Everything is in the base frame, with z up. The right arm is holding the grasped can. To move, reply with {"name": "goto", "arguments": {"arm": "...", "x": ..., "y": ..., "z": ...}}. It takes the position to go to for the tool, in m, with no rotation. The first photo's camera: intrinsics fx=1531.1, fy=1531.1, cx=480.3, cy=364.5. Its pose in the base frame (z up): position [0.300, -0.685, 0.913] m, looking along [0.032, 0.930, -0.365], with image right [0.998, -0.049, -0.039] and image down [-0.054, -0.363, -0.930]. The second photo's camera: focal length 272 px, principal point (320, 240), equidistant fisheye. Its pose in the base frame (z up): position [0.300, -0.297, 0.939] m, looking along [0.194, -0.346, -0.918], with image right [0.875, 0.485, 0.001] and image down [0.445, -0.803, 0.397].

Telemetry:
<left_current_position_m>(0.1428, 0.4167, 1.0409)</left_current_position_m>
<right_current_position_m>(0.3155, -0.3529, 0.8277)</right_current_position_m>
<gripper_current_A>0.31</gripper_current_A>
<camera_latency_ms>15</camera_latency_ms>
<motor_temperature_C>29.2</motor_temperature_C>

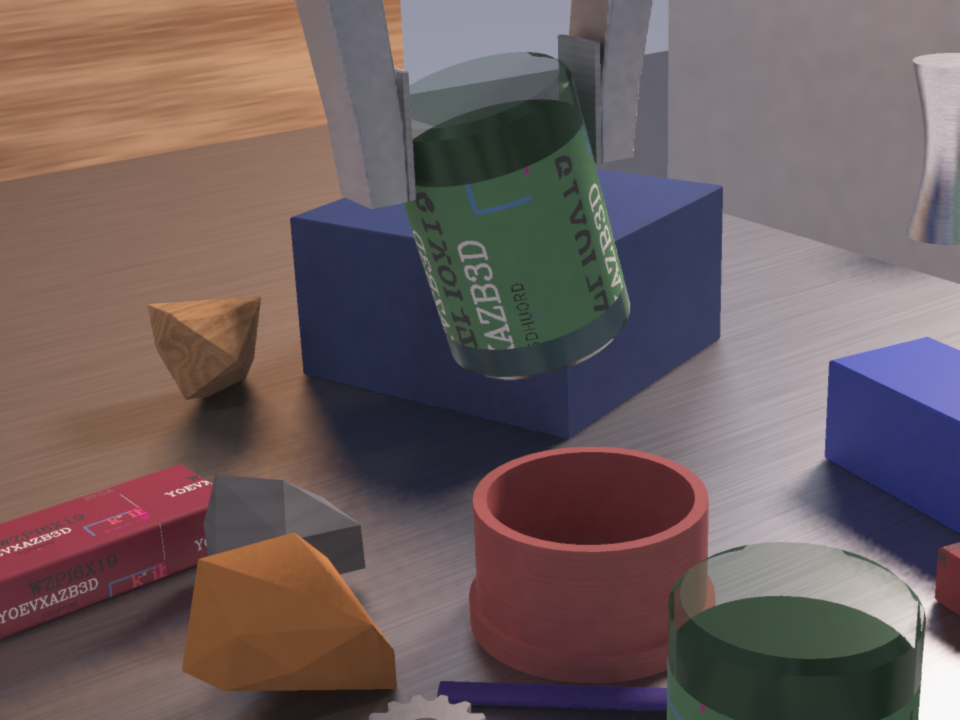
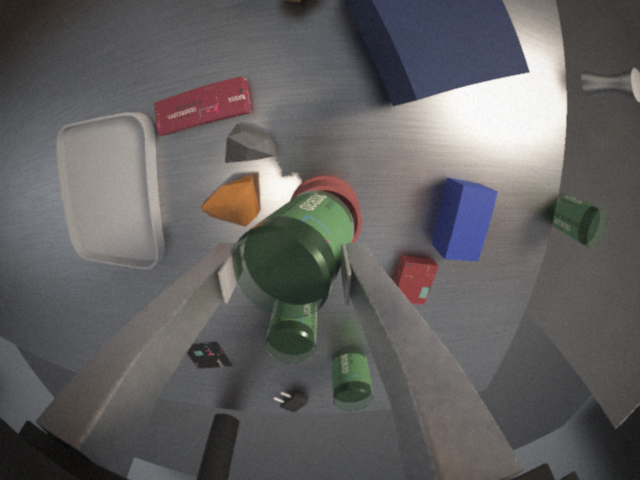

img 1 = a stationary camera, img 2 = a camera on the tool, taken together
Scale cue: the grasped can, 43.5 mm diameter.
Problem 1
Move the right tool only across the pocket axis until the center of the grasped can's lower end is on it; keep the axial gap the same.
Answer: {"name": "goto", "arguments": {"arm": "right", "x": 0.3254, "y": -0.3617, "z": 0.8277}}
